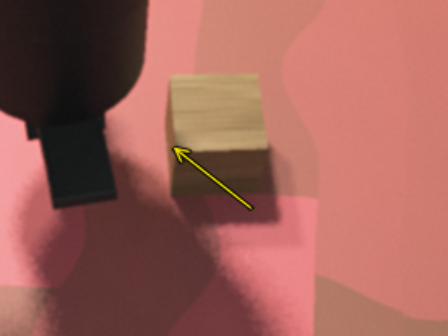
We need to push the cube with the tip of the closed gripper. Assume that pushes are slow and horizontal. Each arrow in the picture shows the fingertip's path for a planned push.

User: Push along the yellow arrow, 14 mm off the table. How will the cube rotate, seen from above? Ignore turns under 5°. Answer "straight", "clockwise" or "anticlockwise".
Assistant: clockwise
